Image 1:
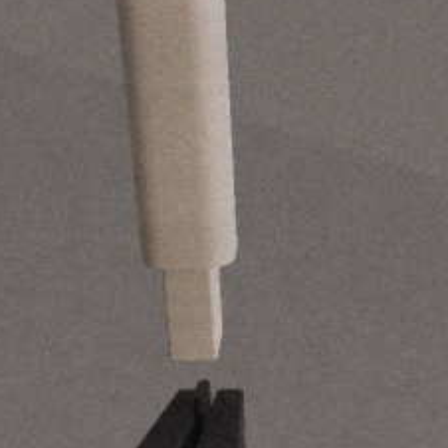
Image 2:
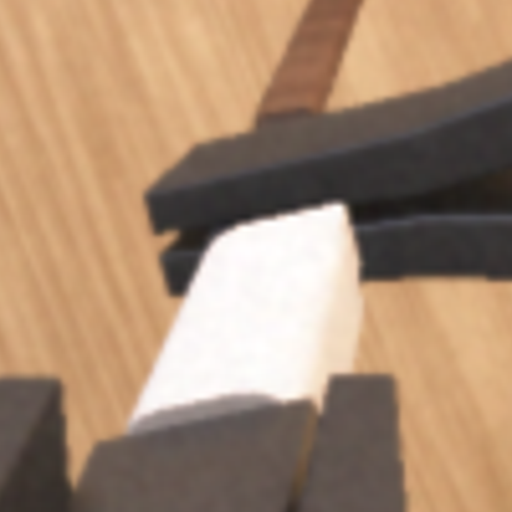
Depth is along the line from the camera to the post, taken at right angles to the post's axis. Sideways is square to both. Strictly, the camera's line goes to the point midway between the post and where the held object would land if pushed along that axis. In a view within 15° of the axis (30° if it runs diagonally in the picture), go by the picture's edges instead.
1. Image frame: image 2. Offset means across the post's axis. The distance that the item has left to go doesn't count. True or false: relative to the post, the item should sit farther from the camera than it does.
True

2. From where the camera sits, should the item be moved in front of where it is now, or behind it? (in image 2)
behind

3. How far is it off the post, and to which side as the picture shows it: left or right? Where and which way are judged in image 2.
5.4 mm to the right
